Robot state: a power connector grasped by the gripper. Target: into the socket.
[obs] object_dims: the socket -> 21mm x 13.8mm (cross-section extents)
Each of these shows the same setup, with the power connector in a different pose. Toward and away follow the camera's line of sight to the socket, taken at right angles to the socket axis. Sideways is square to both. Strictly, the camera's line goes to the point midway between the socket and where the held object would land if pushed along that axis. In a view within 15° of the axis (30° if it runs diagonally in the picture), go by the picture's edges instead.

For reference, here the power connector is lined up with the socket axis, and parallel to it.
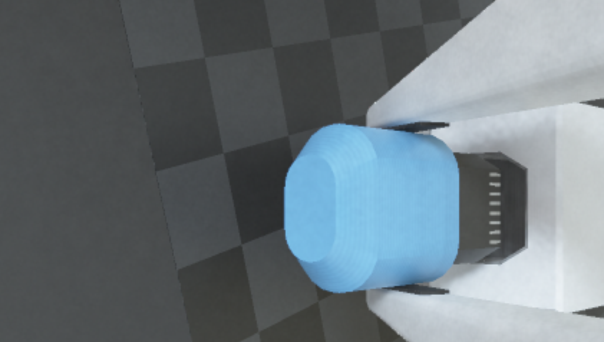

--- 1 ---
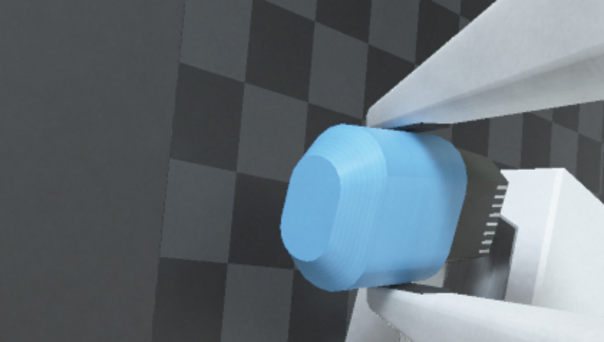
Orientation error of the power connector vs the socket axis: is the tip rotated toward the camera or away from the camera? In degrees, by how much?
away, 12 deg

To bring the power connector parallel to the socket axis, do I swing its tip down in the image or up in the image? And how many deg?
down, 18 deg
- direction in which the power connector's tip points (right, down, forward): [0.65, 0.00, 0.76]

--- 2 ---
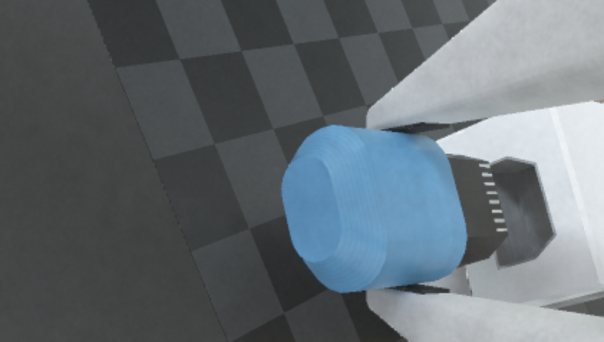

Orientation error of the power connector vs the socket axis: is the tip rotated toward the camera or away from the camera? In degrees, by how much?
0 deg

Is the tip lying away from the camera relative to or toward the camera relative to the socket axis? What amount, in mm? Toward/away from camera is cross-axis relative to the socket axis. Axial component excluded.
toward, 0.2 mm

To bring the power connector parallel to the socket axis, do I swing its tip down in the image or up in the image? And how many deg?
0 deg
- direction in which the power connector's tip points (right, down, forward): [0.64, 0.00, 0.77]

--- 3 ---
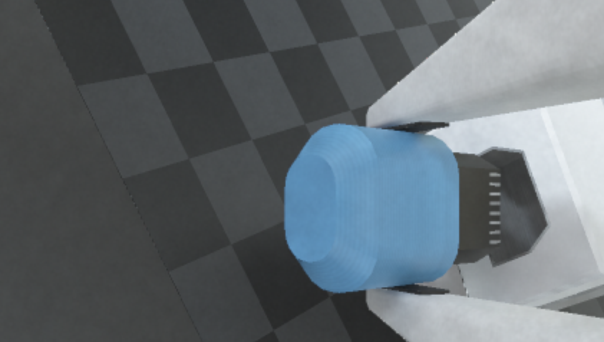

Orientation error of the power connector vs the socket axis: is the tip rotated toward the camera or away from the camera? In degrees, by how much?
away, 1 deg

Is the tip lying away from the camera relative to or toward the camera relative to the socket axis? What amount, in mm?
away, 2.9 mm

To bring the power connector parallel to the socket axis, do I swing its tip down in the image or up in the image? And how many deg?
up, 2 deg
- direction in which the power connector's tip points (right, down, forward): [0.65, 0.00, 0.76]
